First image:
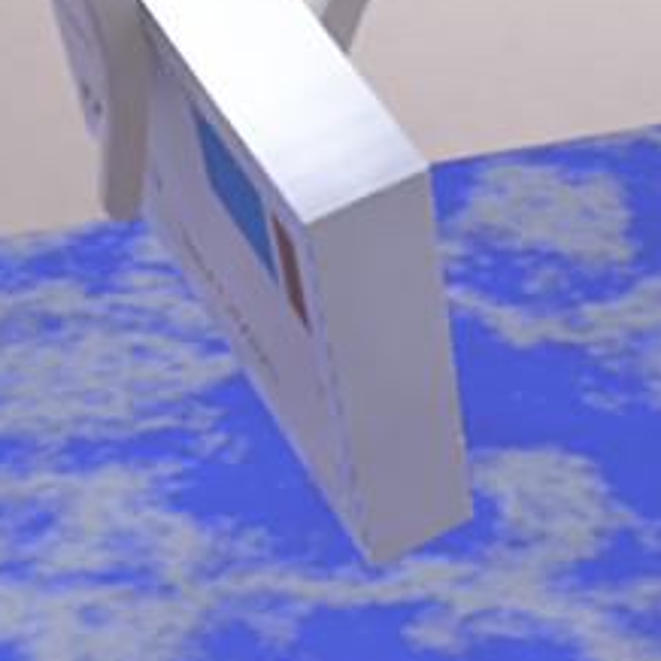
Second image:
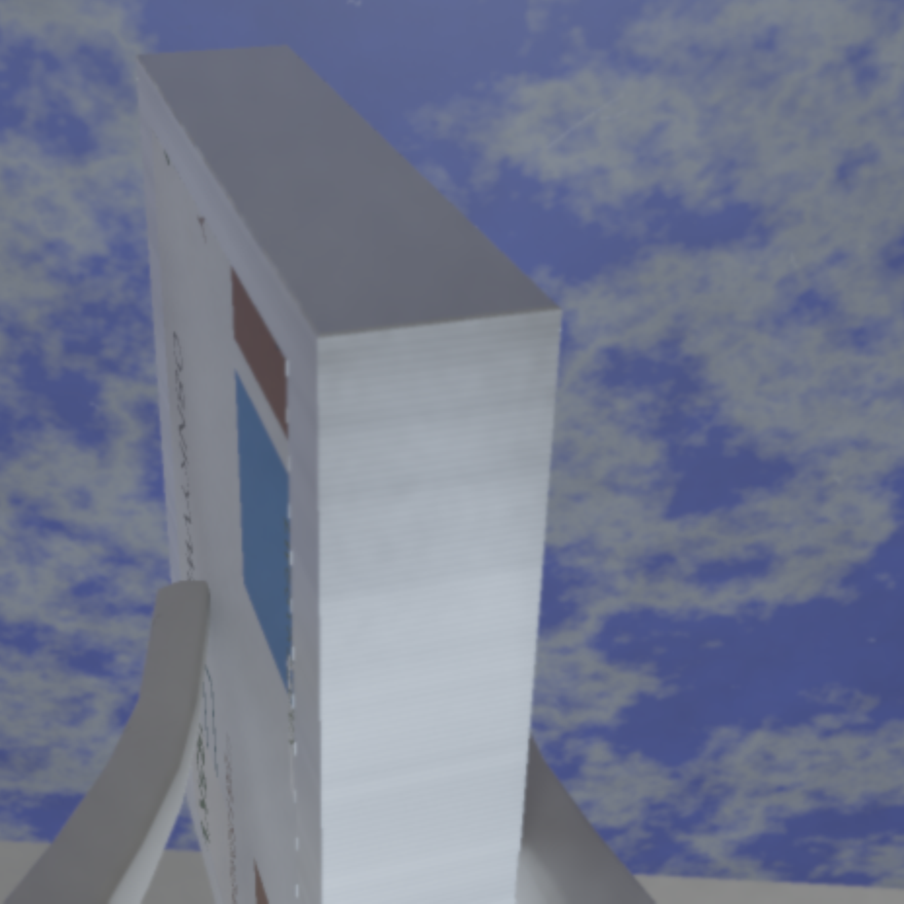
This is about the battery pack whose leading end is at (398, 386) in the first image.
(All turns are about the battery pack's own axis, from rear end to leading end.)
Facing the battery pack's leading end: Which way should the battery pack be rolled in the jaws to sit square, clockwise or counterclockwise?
Clockwise

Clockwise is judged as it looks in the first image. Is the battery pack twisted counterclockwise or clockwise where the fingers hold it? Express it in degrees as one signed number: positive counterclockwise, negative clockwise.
15
